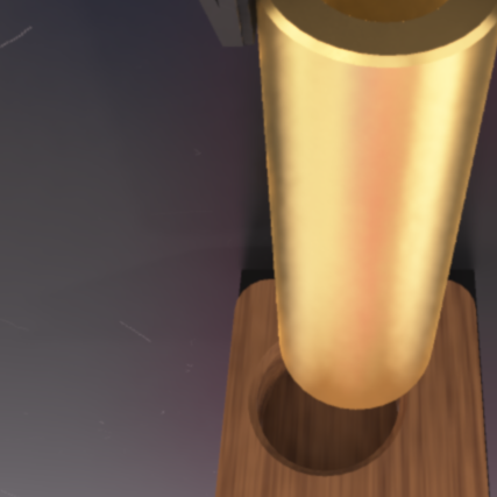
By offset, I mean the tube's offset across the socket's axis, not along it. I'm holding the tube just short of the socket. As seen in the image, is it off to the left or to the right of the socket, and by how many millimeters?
To the right, 8.1 mm

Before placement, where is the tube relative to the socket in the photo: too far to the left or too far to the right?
It's too far to the right.

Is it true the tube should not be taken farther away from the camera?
Yes

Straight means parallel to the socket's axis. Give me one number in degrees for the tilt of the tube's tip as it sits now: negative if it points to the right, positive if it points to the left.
+2.9°
